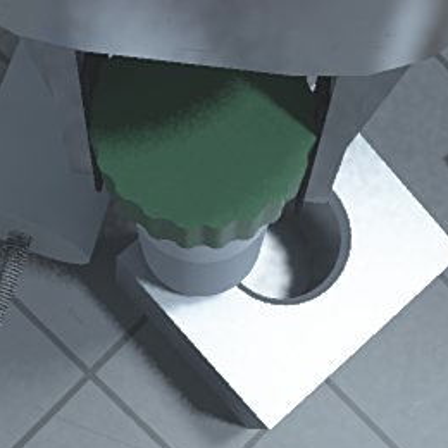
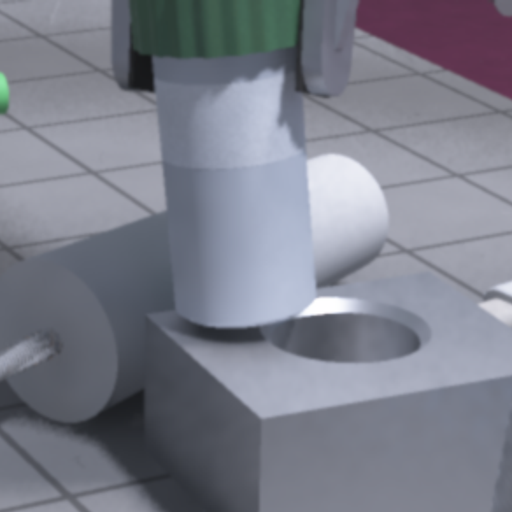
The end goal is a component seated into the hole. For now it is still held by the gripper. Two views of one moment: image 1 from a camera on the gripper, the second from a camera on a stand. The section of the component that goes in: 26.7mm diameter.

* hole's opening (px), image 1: (283, 236)
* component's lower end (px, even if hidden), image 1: (201, 238)
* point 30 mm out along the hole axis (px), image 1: (318, 197)
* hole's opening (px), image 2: (346, 329)
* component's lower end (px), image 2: (246, 307)
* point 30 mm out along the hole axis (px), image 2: (352, 177)
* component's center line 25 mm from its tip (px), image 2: (236, 178)
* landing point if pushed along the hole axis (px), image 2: (246, 319)
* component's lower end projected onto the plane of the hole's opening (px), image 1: (200, 241)
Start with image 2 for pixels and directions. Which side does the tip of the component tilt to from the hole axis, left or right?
right
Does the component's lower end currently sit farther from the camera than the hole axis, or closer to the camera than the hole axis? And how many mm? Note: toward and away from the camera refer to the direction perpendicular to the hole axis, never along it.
3 mm farther
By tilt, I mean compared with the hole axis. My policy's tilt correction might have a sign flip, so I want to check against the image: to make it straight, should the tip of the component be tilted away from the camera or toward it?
The tip should be tilted away from the camera.
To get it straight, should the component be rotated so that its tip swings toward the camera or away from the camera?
Away from the camera
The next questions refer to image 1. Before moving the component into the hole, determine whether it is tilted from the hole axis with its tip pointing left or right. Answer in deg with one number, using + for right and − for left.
7
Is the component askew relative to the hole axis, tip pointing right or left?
right
